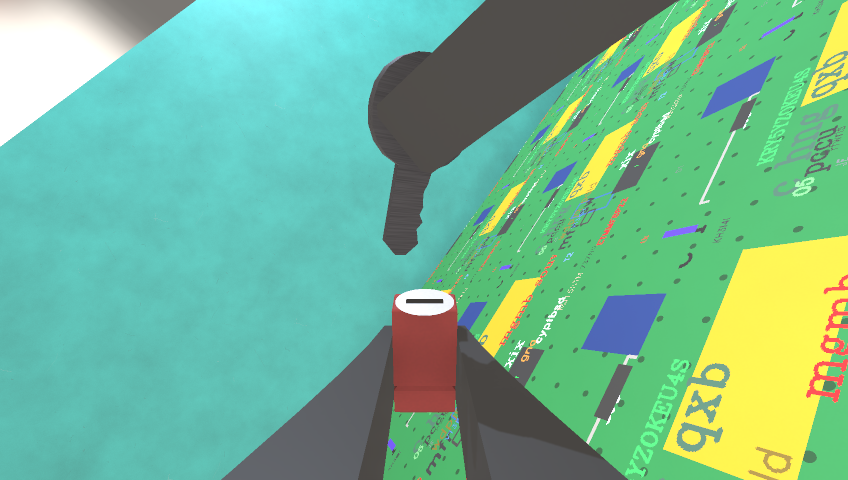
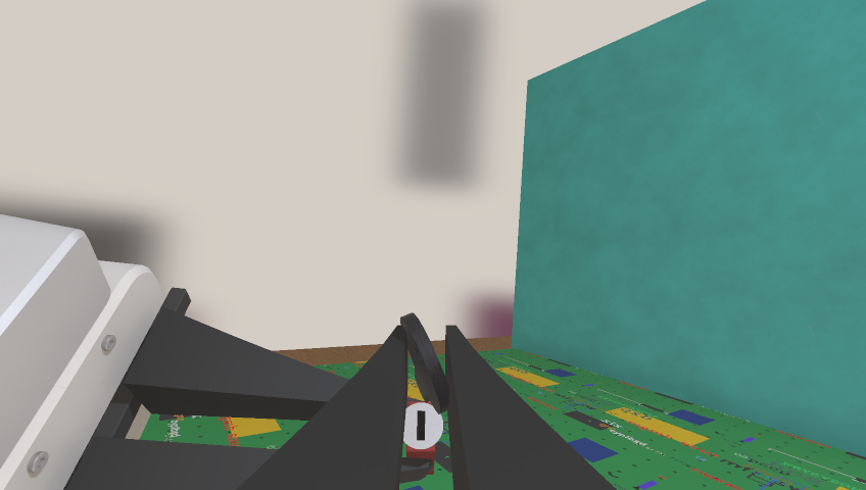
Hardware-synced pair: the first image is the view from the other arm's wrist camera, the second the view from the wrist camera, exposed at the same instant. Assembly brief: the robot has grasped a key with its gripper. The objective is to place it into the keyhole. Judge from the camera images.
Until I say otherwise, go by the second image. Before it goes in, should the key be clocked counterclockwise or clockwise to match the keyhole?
clockwise

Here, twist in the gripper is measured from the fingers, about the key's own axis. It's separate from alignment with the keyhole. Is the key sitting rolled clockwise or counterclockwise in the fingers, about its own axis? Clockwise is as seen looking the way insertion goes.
counterclockwise

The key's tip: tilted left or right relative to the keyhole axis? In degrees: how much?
1° left

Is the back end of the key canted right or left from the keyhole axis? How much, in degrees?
1° right

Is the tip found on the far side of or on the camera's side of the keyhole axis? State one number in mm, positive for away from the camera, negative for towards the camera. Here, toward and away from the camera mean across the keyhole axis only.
6.3

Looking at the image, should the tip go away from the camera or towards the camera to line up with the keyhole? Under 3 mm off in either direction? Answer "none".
towards

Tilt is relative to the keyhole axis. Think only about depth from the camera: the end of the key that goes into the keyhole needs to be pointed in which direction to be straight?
Toward the camera

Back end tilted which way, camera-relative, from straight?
Toward the camera.

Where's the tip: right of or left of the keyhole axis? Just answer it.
right

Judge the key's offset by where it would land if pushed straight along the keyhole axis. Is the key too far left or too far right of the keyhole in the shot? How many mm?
Right, 0.9 mm
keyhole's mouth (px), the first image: (424, 301)
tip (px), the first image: (398, 253)
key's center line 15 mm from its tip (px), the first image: (409, 193)
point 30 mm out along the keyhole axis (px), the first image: (424, 182)
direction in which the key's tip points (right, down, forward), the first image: [-0.19, 0.94, 0.28]
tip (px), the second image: (423, 390)
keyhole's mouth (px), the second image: (421, 425)
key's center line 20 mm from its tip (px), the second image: (424, 375)
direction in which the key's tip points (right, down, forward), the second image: [-0.03, 0.52, 0.85]
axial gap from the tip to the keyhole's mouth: 12.6 mm
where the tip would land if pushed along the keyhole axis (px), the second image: (423, 405)
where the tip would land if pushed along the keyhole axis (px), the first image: (399, 300)

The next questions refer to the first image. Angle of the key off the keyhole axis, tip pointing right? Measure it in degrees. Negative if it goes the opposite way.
-11
